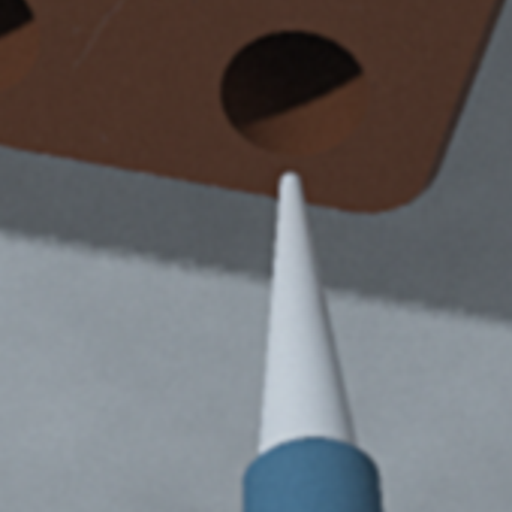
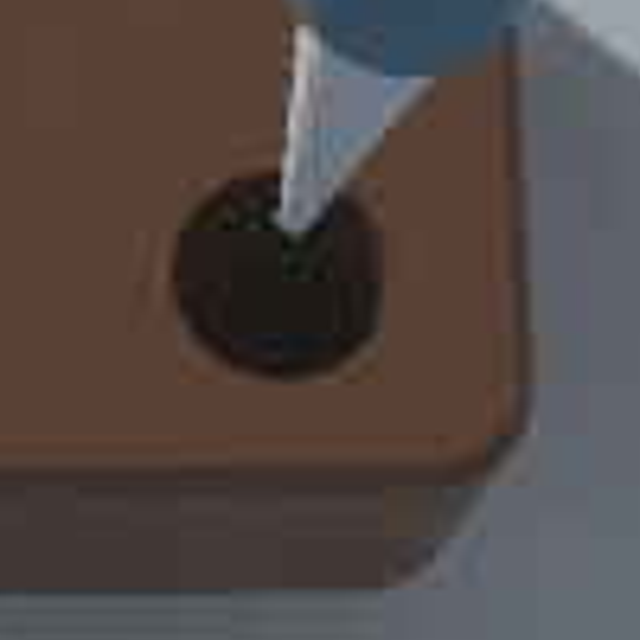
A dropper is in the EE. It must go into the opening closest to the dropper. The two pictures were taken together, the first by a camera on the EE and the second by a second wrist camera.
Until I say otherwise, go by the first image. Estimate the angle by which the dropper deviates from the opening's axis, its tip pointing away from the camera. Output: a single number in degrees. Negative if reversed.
0.6
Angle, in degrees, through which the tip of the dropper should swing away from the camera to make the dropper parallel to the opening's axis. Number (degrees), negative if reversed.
-0.6
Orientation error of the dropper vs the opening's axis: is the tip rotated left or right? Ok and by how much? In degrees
4.4° left
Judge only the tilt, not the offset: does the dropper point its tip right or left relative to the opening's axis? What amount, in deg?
4.4° left
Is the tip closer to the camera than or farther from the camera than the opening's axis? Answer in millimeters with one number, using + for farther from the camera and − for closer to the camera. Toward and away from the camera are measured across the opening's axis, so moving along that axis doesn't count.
0
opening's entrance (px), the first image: [294, 95]
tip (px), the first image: [290, 181]
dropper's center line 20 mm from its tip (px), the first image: [300, 323]
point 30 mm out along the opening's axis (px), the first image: [286, 301]
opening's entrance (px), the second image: [281, 274]
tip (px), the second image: [293, 219]
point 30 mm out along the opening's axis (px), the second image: [314, 131]
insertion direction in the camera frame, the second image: [-0.10, 0.25, 0.96]
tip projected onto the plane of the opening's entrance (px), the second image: [280, 275]
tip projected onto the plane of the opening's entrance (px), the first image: [293, 96]
